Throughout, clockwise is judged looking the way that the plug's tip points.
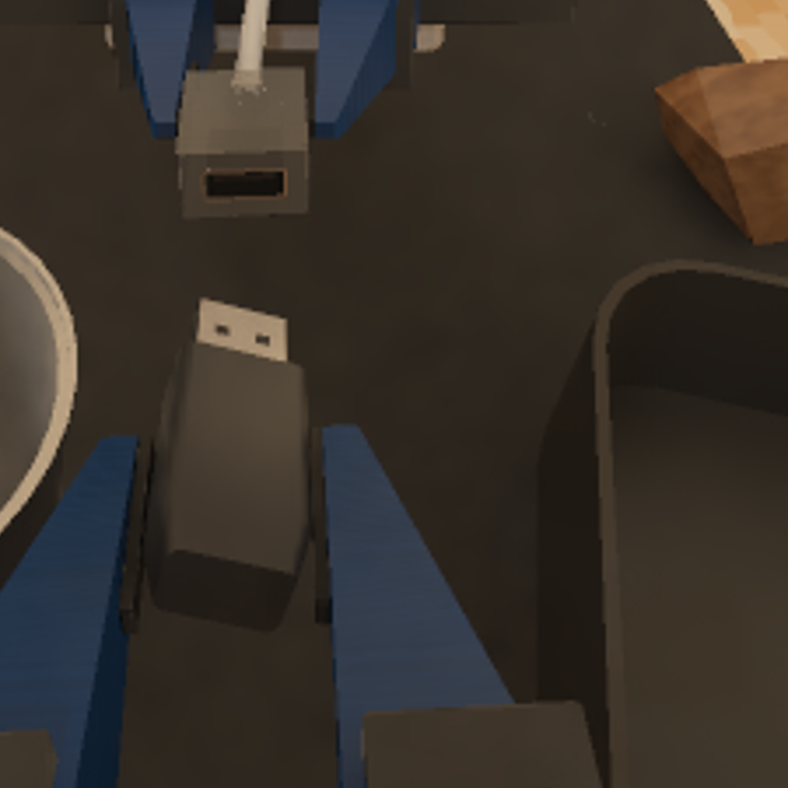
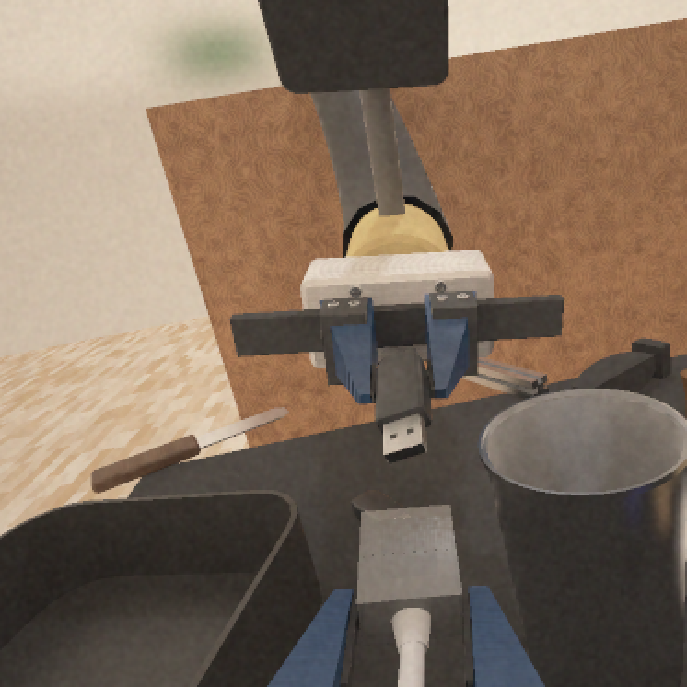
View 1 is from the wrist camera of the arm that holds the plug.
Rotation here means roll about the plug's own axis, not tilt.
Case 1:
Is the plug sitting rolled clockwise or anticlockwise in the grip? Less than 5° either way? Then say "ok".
clockwise
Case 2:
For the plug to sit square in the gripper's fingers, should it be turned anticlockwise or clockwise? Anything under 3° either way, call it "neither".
anticlockwise
